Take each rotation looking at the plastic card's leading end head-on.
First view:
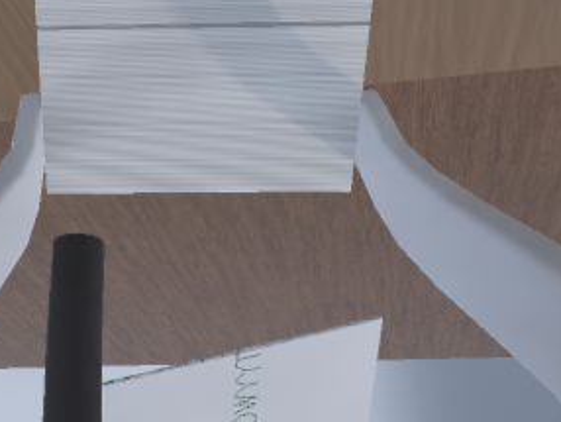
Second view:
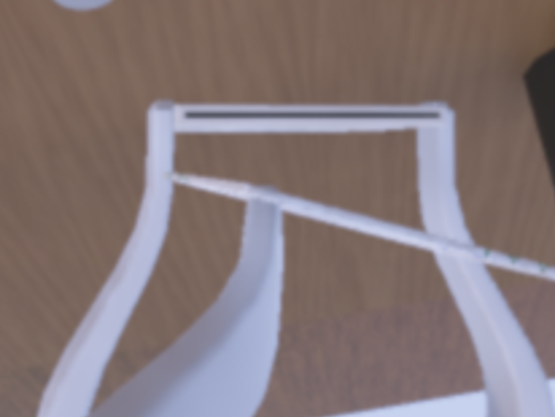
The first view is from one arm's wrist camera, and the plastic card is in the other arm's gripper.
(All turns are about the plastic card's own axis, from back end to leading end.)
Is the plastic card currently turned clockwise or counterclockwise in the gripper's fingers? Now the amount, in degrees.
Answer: Counterclockwise, 15.9 degrees

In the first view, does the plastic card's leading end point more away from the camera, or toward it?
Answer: Toward
